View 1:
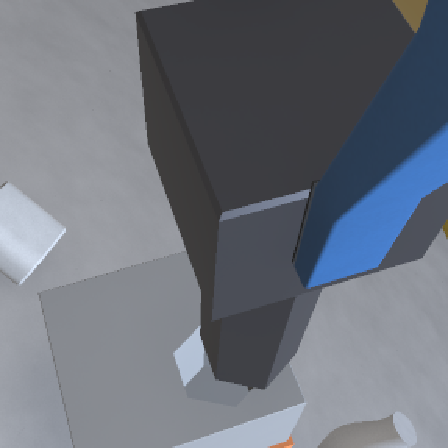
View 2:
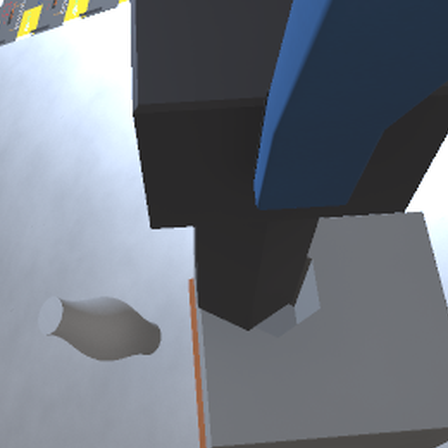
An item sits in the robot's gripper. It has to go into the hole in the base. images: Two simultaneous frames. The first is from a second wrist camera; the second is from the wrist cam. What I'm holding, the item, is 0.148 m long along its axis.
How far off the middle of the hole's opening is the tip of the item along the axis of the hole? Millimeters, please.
11 mm
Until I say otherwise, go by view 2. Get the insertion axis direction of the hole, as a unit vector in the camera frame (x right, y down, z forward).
[-0.01, 0.49, 0.87]
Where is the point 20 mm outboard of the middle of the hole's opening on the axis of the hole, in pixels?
(276, 266)
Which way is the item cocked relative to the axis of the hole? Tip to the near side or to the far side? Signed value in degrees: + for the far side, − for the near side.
0
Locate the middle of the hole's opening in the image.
(271, 286)
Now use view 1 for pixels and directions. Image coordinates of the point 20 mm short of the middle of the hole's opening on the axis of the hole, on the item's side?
(221, 344)
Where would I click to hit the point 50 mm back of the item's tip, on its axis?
(259, 289)
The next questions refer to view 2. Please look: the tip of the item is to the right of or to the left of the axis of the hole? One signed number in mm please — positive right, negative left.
-11
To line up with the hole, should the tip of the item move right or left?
right
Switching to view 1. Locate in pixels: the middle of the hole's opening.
(219, 362)
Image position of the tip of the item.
(247, 344)
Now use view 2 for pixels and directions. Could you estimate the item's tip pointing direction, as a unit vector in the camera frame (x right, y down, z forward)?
[0.00, 0.50, 0.87]
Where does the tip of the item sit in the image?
(242, 278)
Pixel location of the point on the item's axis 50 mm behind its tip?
(250, 217)
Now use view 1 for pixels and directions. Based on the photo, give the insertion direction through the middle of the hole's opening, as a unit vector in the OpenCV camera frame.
[-0.02, 0.50, 0.87]
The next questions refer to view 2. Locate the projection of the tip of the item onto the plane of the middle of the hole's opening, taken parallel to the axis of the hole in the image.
(241, 288)
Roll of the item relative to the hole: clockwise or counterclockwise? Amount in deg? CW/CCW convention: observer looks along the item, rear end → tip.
0°
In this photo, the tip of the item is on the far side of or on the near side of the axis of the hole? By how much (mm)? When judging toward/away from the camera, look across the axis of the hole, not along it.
near side, 4 mm
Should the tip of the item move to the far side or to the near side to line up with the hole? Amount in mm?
far side, 4 mm
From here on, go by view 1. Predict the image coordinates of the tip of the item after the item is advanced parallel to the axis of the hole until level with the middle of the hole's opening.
(245, 354)
